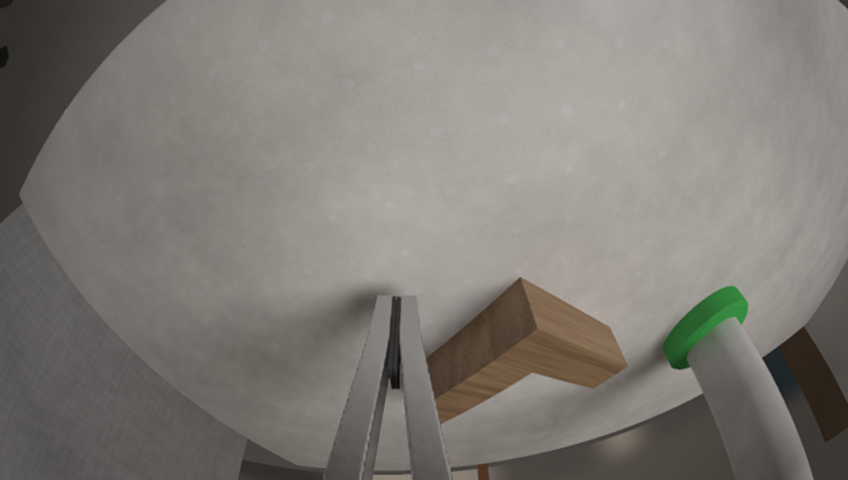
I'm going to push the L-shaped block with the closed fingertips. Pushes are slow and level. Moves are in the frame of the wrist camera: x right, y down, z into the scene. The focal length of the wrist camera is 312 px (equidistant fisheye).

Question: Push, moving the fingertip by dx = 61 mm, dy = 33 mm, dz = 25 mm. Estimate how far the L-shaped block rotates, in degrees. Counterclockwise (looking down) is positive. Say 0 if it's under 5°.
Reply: 0
